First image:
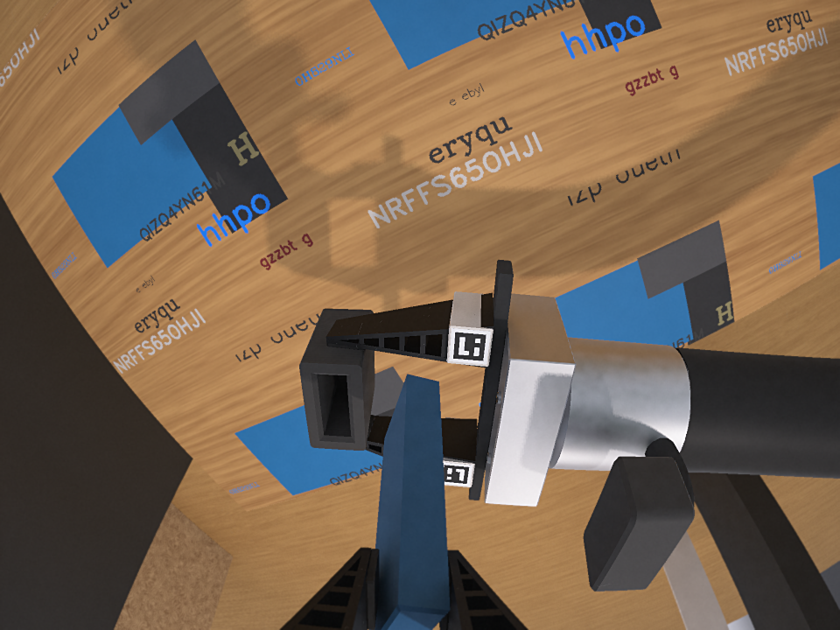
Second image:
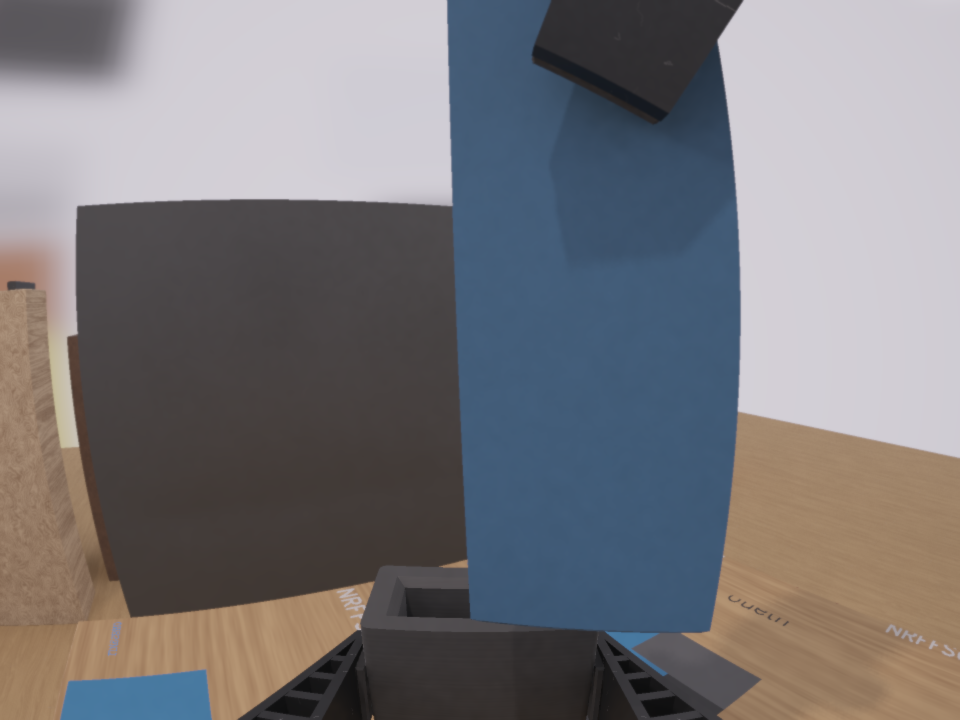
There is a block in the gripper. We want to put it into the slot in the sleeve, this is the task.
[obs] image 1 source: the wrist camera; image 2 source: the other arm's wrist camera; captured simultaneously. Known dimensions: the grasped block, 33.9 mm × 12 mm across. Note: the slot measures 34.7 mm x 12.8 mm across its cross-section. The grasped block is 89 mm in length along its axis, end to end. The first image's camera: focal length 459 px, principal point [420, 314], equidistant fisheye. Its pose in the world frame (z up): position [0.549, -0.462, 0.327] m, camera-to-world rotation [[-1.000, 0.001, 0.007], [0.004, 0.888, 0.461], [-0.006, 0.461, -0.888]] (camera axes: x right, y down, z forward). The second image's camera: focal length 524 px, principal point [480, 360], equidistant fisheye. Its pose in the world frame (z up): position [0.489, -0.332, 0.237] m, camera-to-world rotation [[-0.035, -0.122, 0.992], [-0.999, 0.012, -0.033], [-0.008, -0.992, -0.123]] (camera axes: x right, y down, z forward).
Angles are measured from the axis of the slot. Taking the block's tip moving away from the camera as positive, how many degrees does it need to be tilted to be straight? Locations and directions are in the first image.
2.0°
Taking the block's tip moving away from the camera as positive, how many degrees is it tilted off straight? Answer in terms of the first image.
-2.0°
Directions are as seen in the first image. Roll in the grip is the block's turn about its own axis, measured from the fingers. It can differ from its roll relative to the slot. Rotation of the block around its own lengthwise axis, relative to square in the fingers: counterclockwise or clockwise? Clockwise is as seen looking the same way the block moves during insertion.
clockwise
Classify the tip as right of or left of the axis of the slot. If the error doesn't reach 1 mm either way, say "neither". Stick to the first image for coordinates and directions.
right
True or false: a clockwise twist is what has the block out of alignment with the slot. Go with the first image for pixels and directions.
True
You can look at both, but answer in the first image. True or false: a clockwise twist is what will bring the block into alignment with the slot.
False
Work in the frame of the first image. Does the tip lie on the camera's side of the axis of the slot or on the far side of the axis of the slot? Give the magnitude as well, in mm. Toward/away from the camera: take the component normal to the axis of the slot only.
21.5 mm to the camera's side
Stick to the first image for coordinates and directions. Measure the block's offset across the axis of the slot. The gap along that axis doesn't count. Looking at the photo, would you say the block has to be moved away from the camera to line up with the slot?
Yes
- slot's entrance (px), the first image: [333, 409]
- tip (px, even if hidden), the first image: [410, 410]
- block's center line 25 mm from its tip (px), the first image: [409, 457]
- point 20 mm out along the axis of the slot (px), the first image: [326, 440]
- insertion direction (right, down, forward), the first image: [0.01, -0.45, 0.89]
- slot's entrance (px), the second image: [480, 596]
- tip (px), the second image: [591, 611]
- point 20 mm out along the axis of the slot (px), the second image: [480, 515]
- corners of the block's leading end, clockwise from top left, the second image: [495, 586], [694, 595], [701, 632], [479, 621]
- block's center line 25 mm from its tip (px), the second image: [598, 454]
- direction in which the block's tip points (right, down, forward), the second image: [0.04, 0.99, 0.13]
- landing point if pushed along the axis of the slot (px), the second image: [580, 698]
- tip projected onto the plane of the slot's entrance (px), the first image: [411, 382]
